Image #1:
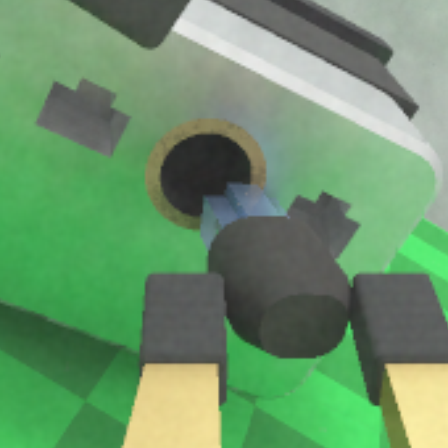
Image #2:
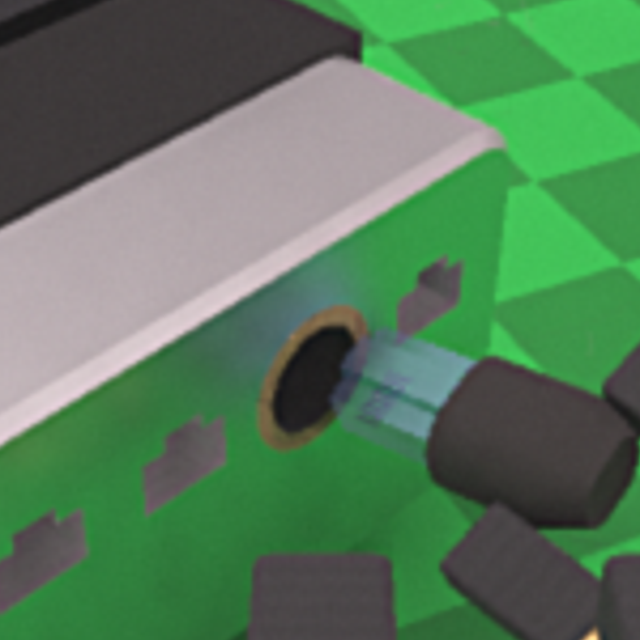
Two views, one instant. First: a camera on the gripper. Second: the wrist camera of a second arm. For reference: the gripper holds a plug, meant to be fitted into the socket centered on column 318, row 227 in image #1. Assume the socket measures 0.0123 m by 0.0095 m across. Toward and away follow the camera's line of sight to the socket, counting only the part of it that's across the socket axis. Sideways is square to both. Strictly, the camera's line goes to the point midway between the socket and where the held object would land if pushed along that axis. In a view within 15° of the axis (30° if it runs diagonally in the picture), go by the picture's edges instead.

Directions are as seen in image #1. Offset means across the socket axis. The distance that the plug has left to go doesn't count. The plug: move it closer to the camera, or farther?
Farther

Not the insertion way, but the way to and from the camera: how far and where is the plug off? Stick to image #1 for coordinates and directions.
7.6 mm too close to the camera

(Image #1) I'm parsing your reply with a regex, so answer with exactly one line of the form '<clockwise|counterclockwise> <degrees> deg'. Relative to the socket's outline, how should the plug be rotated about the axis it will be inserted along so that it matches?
clockwise 20.7 deg

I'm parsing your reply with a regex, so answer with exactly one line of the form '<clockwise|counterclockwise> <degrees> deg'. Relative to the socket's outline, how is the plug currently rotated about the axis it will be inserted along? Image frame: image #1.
counterclockwise 20.7 deg

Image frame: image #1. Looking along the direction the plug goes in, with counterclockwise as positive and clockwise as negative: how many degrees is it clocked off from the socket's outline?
20.7°

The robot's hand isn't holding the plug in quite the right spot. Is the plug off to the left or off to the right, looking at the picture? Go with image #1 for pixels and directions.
It's off to the left.

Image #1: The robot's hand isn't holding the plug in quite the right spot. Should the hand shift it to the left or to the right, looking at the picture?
It should shift it to the right.

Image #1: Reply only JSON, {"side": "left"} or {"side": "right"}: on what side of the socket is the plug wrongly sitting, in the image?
{"side": "left"}

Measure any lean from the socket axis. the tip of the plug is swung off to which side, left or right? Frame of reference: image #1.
left

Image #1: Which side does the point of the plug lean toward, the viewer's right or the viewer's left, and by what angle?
The viewer's left, 7.1°

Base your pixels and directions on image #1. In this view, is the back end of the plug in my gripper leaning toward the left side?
No
